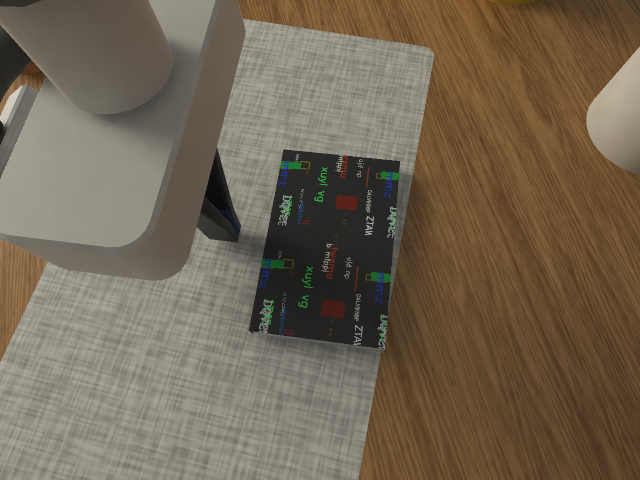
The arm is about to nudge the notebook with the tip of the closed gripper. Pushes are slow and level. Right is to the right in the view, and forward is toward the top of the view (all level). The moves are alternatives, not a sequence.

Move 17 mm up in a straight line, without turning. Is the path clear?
Yes

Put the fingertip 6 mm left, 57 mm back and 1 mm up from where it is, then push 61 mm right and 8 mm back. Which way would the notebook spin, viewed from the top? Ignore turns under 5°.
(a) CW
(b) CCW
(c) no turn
b

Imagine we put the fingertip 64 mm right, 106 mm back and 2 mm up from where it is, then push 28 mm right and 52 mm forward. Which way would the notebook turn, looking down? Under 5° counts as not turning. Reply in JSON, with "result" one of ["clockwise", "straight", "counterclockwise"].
{"result": "counterclockwise"}

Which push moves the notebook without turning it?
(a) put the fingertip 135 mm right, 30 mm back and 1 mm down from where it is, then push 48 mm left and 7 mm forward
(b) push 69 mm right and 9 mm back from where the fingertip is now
(b)

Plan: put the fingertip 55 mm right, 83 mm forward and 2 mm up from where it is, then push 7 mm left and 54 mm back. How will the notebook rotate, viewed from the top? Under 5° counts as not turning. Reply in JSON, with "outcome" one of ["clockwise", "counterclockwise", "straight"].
{"outcome": "counterclockwise"}

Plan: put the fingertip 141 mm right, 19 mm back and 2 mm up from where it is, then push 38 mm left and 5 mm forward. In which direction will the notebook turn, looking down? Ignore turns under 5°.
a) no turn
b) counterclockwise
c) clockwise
a

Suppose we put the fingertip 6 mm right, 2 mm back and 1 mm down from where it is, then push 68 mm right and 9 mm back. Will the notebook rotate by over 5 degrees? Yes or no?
No

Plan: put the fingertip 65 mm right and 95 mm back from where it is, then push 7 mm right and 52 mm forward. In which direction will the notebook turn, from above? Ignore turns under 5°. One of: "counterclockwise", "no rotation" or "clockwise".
no rotation

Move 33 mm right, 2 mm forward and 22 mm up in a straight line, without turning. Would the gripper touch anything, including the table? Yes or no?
No

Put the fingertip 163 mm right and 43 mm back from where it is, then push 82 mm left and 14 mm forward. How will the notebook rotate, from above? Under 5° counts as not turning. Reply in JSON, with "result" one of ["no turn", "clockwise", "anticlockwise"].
{"result": "clockwise"}

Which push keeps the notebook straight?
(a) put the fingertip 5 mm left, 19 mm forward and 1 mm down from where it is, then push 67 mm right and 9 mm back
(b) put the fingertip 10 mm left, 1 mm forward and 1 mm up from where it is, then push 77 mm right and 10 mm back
(b)

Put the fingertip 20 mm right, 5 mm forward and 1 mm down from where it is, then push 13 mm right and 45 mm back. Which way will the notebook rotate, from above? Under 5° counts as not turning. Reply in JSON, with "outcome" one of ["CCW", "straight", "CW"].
{"outcome": "CCW"}
